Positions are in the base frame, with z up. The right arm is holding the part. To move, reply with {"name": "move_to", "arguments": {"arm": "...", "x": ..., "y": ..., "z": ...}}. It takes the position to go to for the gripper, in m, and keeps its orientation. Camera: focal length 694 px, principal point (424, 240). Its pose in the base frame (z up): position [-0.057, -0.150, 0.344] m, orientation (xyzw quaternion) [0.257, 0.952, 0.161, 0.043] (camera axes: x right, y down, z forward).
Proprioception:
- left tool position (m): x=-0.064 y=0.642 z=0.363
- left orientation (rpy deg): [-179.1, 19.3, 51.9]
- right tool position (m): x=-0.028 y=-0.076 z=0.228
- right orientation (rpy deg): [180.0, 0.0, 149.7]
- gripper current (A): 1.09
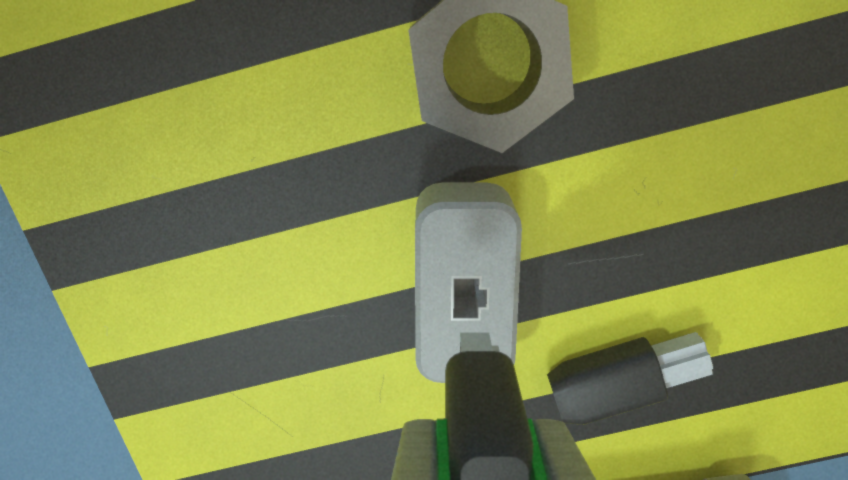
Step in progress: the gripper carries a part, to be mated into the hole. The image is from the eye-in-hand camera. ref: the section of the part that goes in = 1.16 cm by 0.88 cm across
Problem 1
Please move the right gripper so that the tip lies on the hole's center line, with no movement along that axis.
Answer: {"name": "move_to", "arguments": {"arm": "right", "x": -0.028, "y": -0.076, "z": 0.228}}

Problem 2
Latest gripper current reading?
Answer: 1.09 A
